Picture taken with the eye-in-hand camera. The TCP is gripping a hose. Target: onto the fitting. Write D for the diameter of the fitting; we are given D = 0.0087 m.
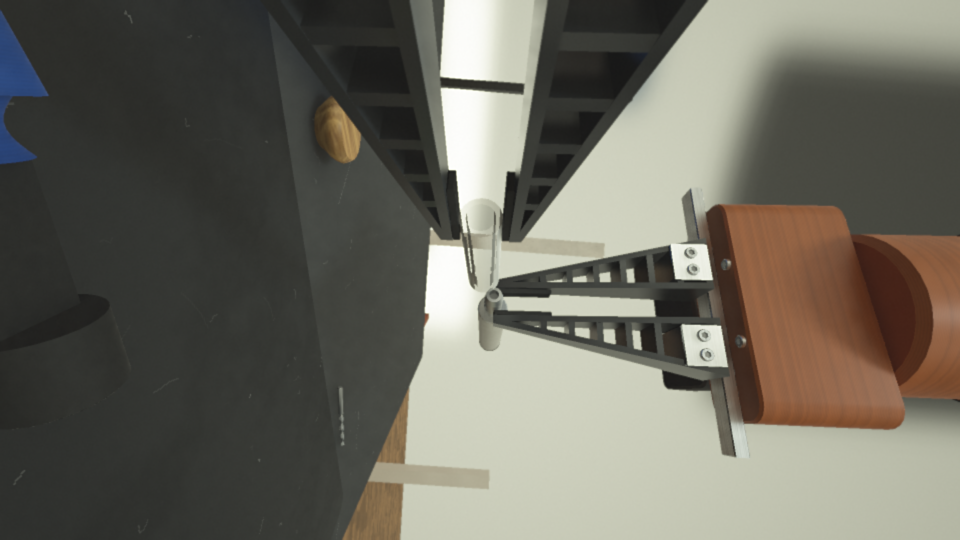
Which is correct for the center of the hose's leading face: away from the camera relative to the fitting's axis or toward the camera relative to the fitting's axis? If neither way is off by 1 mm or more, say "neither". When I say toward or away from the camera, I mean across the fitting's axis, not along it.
Away
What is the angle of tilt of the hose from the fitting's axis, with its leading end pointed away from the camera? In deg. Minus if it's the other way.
-1
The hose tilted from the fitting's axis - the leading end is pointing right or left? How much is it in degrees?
Right, 1 degree
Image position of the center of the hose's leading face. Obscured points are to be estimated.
(483, 278)
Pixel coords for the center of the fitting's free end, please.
(494, 294)
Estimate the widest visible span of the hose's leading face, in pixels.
31 px
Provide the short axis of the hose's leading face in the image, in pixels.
29 px
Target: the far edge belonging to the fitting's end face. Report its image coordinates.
(494, 287)
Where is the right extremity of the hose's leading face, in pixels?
(498, 278)
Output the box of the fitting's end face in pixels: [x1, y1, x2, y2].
[486, 287, 501, 302]
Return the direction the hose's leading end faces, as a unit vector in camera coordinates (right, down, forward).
[0.02, 0.35, 0.93]
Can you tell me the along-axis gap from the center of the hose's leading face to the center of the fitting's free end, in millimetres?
6 mm
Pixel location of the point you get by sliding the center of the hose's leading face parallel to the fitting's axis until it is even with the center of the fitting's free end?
(483, 282)
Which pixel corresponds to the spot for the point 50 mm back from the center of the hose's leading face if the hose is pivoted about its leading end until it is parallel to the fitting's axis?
(483, 225)
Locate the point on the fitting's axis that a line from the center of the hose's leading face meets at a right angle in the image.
(494, 290)
